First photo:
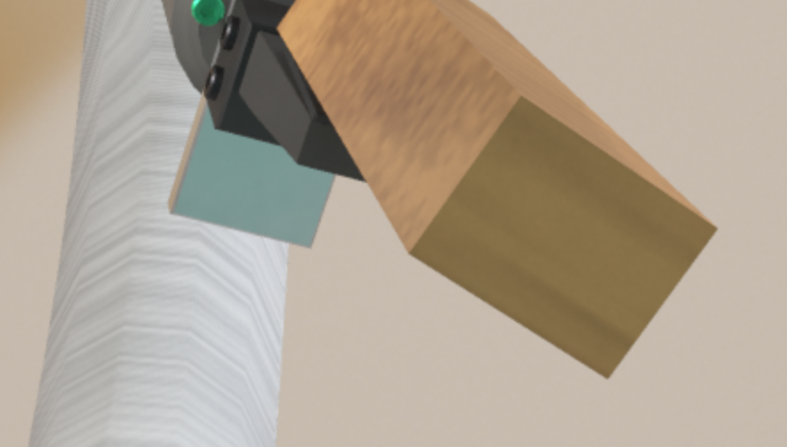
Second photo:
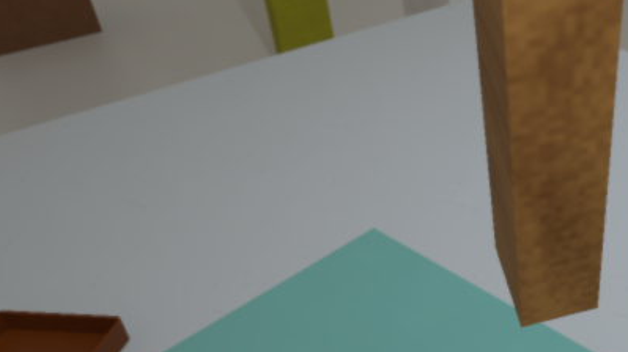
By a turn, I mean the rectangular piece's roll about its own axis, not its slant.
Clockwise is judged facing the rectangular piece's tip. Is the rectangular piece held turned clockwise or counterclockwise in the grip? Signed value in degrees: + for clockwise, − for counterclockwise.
+17

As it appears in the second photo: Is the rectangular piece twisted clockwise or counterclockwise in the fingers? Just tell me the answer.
counterclockwise

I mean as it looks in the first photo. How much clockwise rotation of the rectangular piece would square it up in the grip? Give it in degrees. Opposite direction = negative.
-17
